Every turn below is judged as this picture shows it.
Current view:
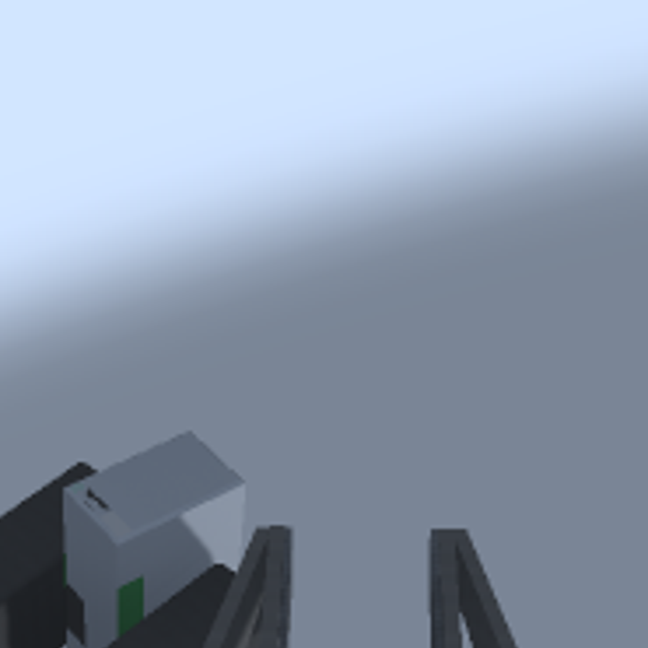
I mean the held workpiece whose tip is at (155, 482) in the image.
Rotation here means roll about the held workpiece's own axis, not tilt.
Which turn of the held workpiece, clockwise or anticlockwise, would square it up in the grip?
anticlockwise
